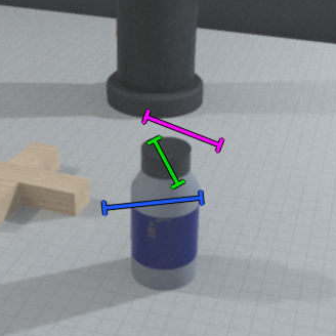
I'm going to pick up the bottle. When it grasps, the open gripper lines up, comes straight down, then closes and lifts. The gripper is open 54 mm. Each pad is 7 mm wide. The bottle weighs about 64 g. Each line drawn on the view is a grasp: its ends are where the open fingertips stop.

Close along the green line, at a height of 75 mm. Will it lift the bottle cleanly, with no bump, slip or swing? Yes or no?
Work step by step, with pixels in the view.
Open fingertips: (154, 140) and (177, 184)
Way in: clear.
The fingers overlap it by 9 mm from their tips.
Width at the pads: 27 mm
Once gripped, the pads press on it head-on.
Weight: about 64 g
Center of mass: (165, 218), 1 mm horizontally from the middle of where it's gripped
The pads can hold that.
Answer: Yes
